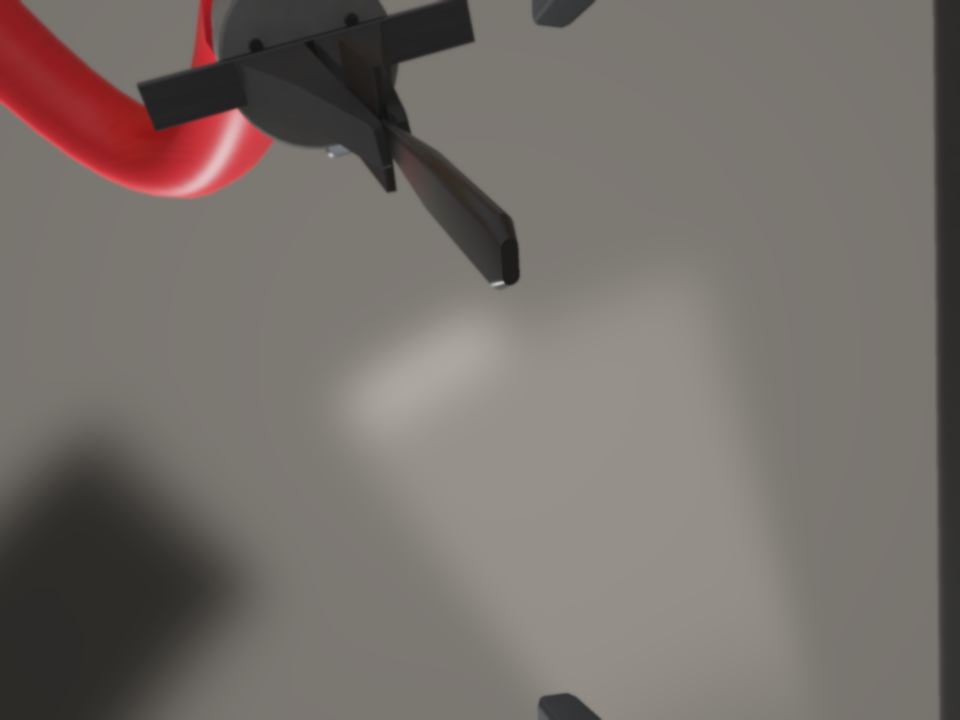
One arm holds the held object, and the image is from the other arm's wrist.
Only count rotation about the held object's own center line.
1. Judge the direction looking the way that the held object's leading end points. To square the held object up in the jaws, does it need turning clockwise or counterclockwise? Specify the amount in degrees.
Clockwise, 7°

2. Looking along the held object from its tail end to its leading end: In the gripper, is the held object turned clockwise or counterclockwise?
Counterclockwise
